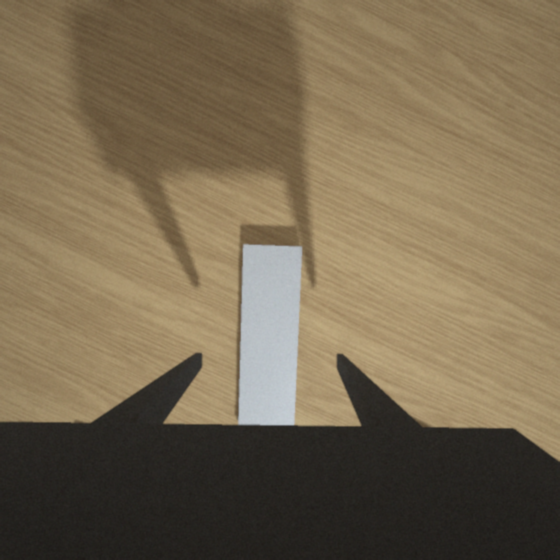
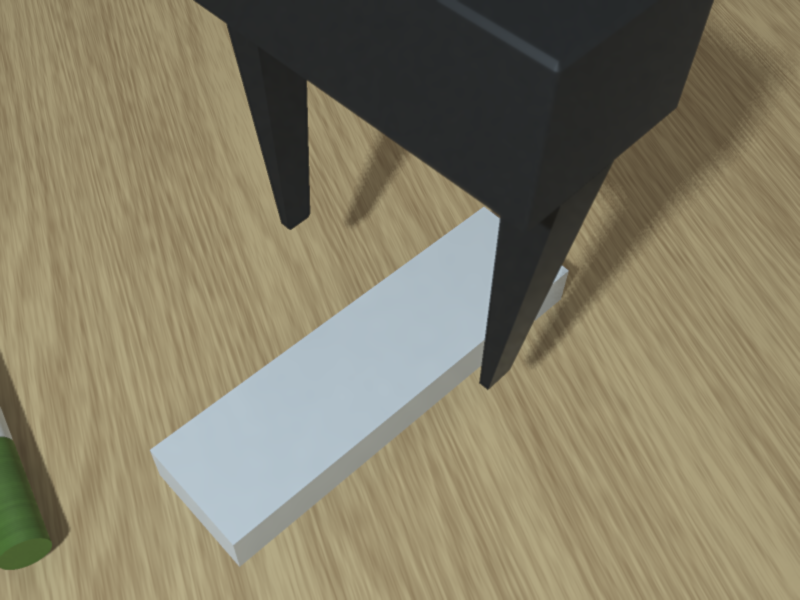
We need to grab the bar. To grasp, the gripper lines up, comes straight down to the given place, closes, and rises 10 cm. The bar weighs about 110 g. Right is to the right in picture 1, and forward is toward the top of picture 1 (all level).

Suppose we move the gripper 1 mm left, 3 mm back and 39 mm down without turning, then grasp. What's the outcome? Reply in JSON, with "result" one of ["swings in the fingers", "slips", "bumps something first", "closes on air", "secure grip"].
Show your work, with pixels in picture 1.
Open fingertips: [217, 344] and [325, 345]
Their height above the table: 10 mm
Way in: clear.
The fingers overlap it by 7 mm from their tips.
Width at the pads: 43 mm
Once gripped, the pads press on it head-on.
Weight: about 110 g
Center of mass: [269, 345], 1 mm horizontally from the middle of where it's gripped
The pads can hold that.
Answer: {"result": "secure grip"}

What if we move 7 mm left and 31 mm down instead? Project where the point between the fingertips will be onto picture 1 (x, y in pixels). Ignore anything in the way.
[262, 343]

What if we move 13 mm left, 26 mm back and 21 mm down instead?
[252, 383]

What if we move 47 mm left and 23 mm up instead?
[179, 376]

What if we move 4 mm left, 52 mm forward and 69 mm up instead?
[245, 290]

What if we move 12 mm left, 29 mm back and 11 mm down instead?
[253, 394]

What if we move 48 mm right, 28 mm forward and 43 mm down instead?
[332, 304]

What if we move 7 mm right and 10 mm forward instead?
[279, 344]

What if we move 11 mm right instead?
[286, 359]
